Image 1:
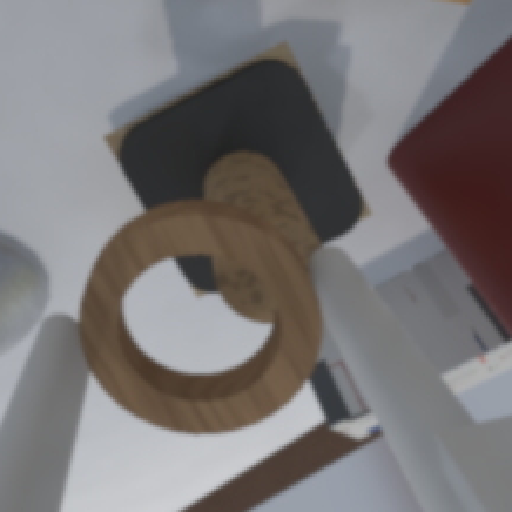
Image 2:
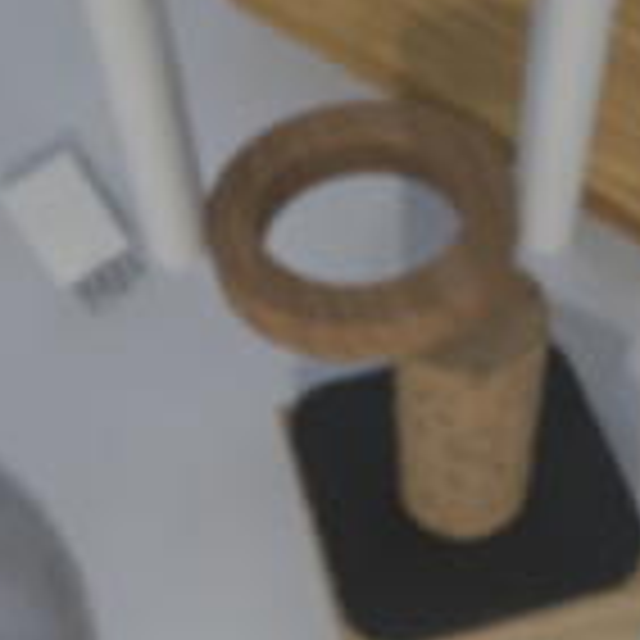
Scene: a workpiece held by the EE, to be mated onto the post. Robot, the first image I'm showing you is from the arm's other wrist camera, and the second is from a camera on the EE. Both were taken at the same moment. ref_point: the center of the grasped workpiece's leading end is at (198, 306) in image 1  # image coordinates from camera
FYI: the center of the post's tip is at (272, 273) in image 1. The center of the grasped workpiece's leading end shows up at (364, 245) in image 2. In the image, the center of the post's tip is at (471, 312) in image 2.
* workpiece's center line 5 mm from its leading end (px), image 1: (199, 322)
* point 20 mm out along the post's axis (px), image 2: (476, 205)
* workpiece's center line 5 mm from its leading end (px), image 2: (361, 217)
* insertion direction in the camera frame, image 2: [0.03, 0.47, 0.88]
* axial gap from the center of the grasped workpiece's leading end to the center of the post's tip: 10.9 mm
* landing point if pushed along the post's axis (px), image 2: (368, 300)
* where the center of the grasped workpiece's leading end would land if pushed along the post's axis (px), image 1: (196, 275)
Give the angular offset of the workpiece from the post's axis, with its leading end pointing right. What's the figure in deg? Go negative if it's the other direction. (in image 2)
2
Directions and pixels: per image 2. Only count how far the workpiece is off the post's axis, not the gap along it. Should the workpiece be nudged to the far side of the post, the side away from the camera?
No
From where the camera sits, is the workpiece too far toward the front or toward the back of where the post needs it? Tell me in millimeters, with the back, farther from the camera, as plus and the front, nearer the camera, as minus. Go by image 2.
+2.7 mm
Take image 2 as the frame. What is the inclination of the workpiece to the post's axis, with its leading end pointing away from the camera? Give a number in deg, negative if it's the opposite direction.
-1
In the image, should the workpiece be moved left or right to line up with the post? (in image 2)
Right
